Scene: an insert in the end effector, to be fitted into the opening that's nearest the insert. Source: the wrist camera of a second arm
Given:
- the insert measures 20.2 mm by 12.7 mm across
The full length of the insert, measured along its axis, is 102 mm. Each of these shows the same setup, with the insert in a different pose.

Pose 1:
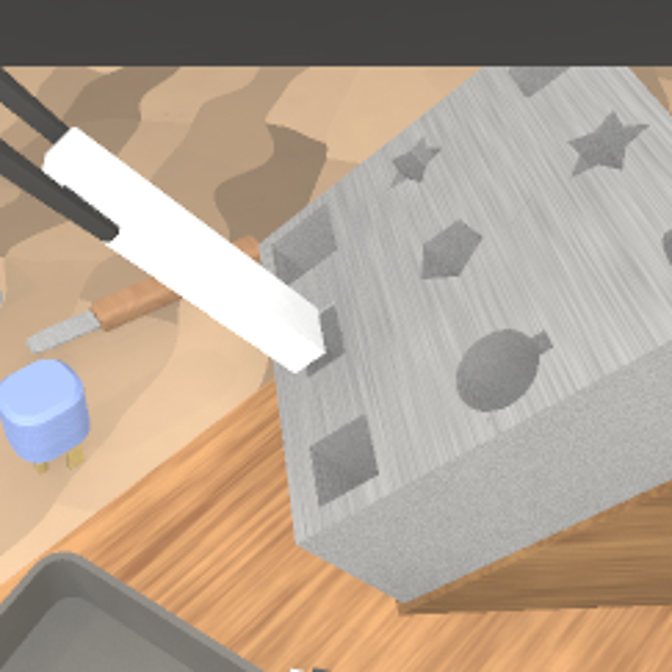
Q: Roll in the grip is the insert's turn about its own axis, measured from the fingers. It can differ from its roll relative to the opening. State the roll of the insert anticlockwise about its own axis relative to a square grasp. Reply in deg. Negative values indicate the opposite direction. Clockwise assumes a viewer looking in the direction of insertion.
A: 0
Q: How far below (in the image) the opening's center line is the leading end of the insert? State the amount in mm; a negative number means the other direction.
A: +2.9
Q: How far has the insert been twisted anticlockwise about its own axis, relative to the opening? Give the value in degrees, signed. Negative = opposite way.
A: 0
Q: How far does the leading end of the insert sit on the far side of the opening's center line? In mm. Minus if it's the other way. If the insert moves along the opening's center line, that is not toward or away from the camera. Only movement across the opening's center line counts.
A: -5.2
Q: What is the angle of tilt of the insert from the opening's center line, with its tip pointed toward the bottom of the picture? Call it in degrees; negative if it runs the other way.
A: 0
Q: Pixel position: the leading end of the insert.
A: (307, 341)
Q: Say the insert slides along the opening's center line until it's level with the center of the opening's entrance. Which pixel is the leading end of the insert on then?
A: (322, 352)

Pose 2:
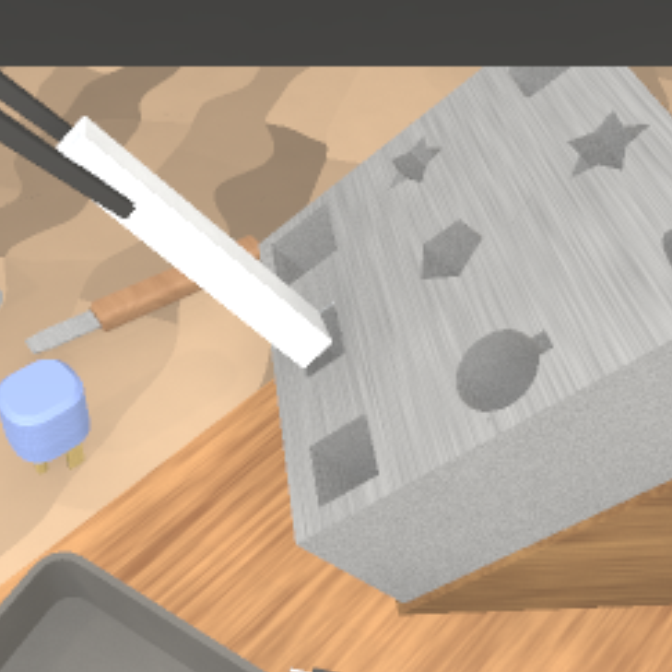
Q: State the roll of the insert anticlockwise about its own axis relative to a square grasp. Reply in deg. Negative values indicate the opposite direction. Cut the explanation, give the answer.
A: 0
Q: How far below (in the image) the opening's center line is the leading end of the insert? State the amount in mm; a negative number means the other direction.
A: +1.7
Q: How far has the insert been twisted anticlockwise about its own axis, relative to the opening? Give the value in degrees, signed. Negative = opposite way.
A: +14
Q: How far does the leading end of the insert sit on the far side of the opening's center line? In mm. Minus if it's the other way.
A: -3.2
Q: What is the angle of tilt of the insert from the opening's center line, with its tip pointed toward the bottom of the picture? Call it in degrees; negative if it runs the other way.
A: +3
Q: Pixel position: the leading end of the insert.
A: (312, 339)
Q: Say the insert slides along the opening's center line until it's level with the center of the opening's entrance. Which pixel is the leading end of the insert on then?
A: (321, 346)
